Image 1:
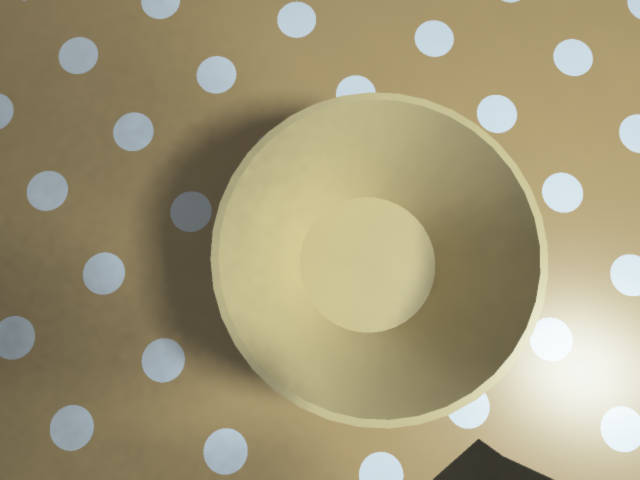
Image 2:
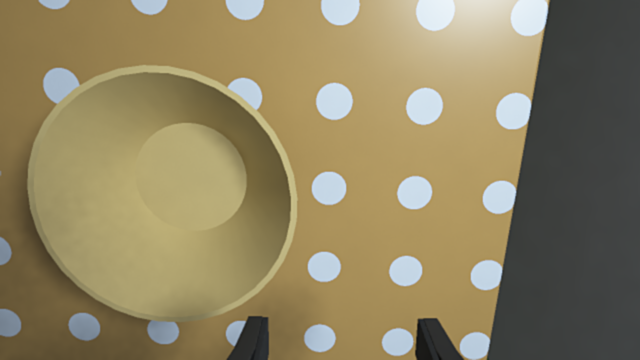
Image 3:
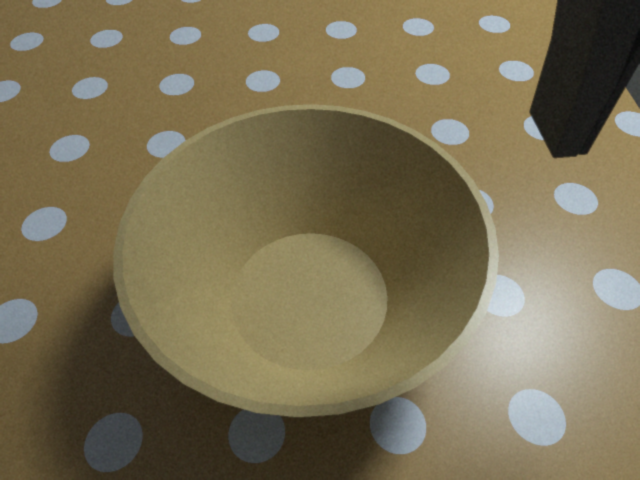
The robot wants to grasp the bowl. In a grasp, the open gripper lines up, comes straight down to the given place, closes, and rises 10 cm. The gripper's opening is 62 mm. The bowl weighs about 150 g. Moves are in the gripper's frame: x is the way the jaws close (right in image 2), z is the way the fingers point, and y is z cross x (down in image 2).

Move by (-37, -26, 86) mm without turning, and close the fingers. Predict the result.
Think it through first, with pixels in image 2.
Open fingertips: (223, 208) and (327, 209)
Their height above the table: 46 mm
Way in: clear.
The fingers overlap it by 13 mm from their tips.
Width at the pads: 14 mm
Once gripped, the pads press on it about 20° from head-on.
Weight: about 150 g
Center of mass: (181, 187), 70 mm horizontally from the middle of where it's gripped
That's more twist than the pads can resist.
Answer: It swings in the fingers, since they grip too far from its center of mass.

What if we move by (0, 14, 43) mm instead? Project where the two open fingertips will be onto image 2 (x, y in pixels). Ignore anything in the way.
(278, 308) and (397, 310)

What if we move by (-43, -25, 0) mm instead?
(161, 279) and (313, 280)

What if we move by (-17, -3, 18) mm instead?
(235, 304) and (370, 306)

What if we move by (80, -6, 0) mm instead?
(459, 324) and (608, 325)

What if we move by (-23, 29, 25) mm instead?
(228, 355) and (354, 356)

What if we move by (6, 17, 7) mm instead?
(284, 357) and (422, 359)

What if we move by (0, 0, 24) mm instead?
(274, 304) and (405, 305)

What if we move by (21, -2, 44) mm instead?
(320, 281) and (440, 283)
